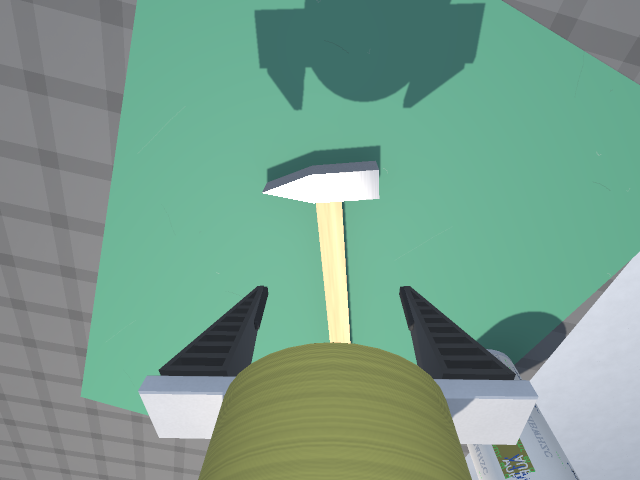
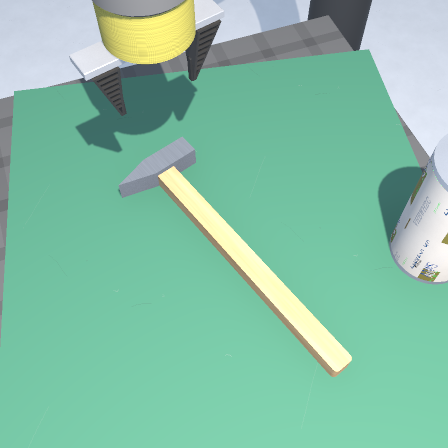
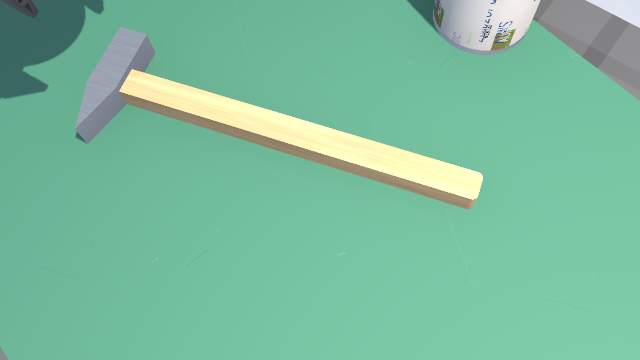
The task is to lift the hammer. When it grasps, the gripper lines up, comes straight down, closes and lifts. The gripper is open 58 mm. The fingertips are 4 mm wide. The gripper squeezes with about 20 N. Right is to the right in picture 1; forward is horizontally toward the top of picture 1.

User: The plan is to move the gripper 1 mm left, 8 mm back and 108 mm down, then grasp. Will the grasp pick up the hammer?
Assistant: Yes.

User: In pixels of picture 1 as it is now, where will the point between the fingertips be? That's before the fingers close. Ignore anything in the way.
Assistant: (331, 206)

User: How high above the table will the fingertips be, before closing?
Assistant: 3 mm

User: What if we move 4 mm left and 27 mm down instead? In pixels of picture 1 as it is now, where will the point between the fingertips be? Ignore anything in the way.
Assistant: (325, 257)

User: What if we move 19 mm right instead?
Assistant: (376, 290)
